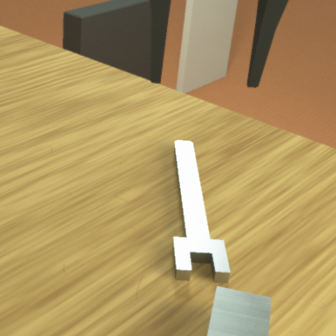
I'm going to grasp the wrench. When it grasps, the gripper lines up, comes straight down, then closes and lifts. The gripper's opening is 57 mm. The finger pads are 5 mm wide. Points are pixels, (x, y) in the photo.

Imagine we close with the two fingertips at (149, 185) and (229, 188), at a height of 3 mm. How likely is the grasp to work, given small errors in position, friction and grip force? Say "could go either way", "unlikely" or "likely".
likely
